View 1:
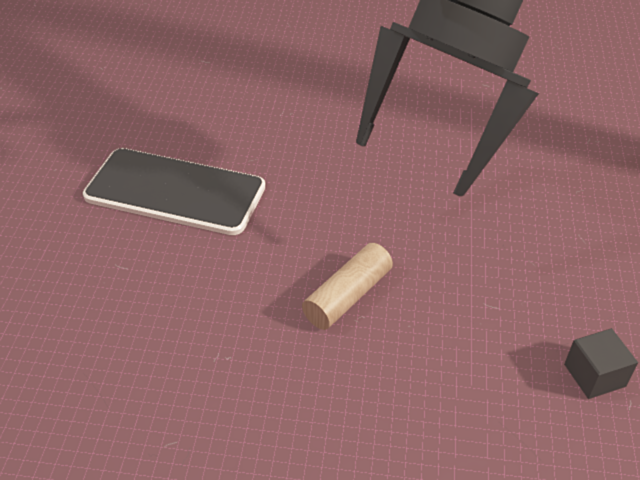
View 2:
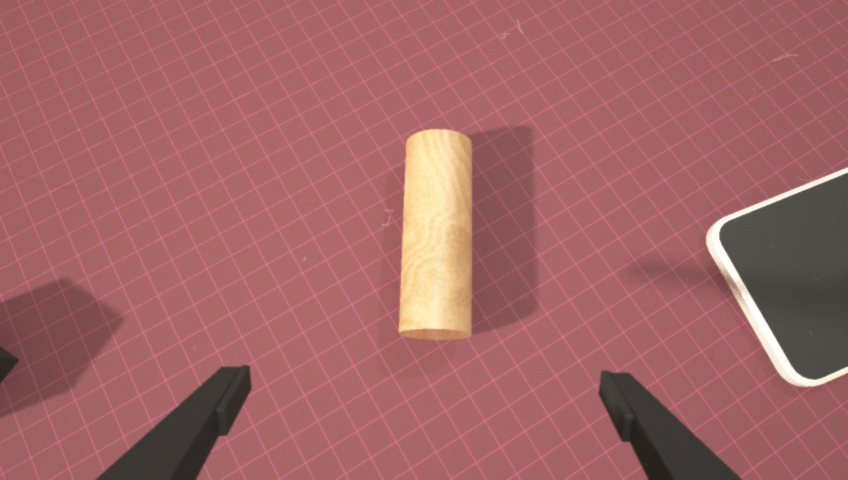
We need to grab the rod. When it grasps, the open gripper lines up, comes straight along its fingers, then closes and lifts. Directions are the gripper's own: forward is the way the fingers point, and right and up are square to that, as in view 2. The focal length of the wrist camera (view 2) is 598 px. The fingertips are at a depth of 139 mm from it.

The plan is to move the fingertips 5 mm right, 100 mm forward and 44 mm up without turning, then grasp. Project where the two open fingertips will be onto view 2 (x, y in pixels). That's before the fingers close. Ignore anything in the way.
(331, 131) and (550, 134)

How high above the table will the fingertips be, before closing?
36 mm

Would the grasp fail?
Yes
